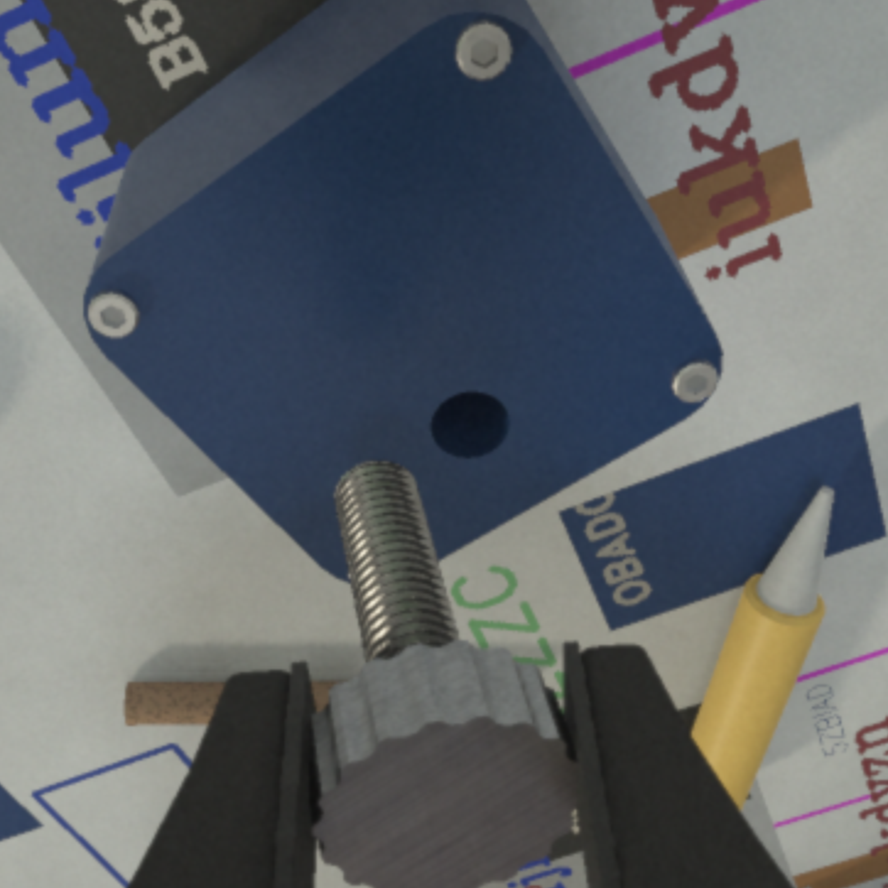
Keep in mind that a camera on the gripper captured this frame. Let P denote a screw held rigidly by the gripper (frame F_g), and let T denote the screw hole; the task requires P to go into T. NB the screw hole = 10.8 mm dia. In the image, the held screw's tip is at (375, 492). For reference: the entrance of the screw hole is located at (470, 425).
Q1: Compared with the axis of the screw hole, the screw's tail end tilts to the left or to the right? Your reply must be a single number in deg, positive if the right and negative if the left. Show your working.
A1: Tip at (375, 492)
30 mm back along its center line: (417, 669)
If it were straight, that would be at (386, 674)
The difference has a component of 30.9 px to the right
At about 10.21 px/mm, that's 30.9 / 10.21 = 3.0 mm
Its tail end leans asin(3.0 / 30) = 6° that way, so its tip points to the left
Answer: 6
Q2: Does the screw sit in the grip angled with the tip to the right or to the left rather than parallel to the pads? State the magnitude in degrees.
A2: left, 8°
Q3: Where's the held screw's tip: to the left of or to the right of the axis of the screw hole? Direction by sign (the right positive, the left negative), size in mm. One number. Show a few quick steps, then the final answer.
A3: Tip at (375, 492), screw hole at (470, 425)
Gap along the axis ≈ 22.0 mm
Pushed straight in, it lands at (369, 392)
Its miss has a component of 96.1 px to the left
Scale that way ≈ 7.52 px/mm
Offset = 96.1 / 7.52 = 12.8 mm
Answer: -12.8
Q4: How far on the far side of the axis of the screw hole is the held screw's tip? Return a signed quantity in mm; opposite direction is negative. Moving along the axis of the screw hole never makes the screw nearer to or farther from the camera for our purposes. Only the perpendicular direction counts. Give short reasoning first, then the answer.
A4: Tip at (375, 492), screw hole at (470, 425)
Gap along the axis ≈ 22.0 mm
Pushed straight in, it lands at (369, 392)
Its miss has a component of 44.8 px nearer to the camera
Scale that way ≈ 6.35 px/mm
Offset = 44.8 / 6.35 = 7.1 mm
Answer: -7.1
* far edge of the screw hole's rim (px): (473, 457)
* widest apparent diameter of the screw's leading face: 82 px
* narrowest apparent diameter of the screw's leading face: 65 px
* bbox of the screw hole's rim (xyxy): [430, 391, 509, 458]
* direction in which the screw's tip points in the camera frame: [-0.19, -0.61, 0.77]
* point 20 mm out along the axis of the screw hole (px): (486, 515)
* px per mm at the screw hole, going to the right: 7.4
